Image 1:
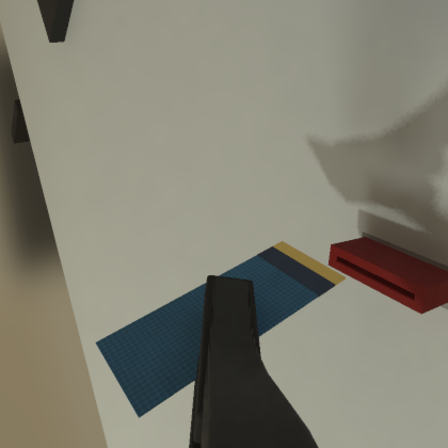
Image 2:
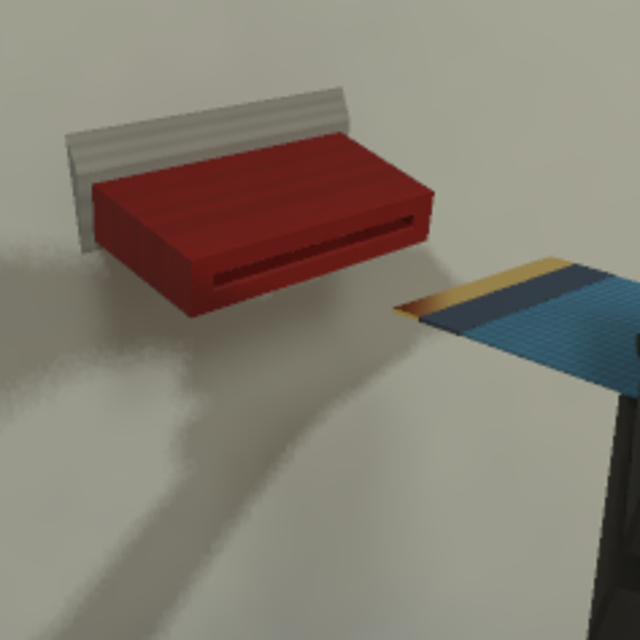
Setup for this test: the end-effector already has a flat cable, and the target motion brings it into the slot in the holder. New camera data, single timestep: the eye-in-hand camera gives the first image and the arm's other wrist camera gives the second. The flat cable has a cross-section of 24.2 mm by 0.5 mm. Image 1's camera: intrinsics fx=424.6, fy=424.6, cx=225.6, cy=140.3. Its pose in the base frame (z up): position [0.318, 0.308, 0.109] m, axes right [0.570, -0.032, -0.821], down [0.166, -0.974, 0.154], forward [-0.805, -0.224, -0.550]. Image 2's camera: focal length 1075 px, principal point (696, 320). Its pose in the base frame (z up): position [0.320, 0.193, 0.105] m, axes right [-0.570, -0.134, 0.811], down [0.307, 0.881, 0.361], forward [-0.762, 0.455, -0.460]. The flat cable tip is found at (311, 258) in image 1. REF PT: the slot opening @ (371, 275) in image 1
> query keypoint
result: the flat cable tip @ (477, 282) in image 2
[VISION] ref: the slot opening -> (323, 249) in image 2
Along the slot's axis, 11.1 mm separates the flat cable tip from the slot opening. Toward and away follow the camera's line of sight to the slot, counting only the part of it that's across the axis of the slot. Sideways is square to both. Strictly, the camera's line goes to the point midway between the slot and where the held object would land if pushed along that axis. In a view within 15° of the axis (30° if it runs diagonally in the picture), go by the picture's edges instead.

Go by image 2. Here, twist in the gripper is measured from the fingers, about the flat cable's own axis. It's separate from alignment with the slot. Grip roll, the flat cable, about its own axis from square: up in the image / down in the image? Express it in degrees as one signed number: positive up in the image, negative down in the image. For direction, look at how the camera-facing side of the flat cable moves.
-5
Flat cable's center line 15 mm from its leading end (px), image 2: (579, 314)
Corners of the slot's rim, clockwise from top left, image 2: (215, 276), (414, 216), (413, 227), (215, 288)

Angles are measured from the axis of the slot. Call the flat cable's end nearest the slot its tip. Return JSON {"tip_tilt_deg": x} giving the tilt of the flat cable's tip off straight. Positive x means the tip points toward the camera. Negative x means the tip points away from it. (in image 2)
{"tip_tilt_deg": -11}

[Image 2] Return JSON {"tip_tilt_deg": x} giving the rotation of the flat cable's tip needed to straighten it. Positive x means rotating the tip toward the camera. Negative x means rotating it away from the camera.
{"tip_tilt_deg": 11}
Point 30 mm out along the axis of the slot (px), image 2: (525, 393)

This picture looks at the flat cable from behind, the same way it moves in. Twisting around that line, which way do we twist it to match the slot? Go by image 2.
Counterclockwise.

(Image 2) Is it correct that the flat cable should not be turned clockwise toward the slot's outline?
Yes
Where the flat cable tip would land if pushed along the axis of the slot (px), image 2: (410, 237)
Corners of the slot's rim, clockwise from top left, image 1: (336, 255), (414, 294), (413, 299), (335, 260)
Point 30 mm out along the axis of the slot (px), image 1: (292, 300)

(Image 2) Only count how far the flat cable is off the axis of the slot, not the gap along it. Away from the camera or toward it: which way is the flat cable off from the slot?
away

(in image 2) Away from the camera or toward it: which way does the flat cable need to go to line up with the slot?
toward
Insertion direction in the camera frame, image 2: [-0.78, -0.49, 0.39]
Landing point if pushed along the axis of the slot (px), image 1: (337, 252)

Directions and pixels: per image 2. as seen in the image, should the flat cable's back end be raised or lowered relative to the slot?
it should be lowered.

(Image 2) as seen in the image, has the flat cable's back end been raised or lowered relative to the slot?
it's been raised.
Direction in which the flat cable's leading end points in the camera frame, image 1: [0.81, -0.28, 0.52]

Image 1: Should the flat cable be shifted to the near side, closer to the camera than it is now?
Yes

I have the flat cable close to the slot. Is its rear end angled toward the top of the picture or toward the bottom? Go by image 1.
Bottom

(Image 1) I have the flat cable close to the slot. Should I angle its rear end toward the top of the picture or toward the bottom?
Top
